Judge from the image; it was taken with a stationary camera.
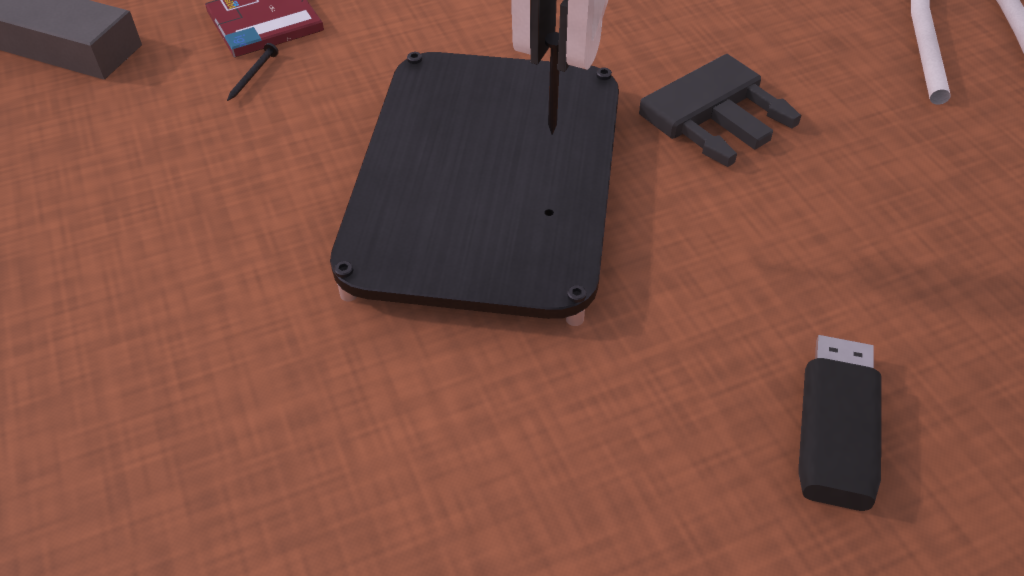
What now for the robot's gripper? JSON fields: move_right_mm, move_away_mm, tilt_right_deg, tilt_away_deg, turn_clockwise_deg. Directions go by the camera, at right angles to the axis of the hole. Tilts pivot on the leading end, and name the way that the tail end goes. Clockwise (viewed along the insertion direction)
{"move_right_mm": 0.0, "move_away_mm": 0.0, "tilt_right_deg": 0, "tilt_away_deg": 0, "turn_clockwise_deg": 0}
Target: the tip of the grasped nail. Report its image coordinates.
(552, 134)
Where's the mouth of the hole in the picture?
(549, 212)
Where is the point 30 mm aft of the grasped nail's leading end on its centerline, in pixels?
(555, 38)
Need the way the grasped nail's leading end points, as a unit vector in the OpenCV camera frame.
[0.00, 0.64, 0.77]
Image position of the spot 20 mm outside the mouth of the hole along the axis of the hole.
(551, 160)
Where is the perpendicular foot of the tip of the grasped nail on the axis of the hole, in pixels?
(552, 134)
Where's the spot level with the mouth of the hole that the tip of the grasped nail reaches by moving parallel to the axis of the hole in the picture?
(549, 212)
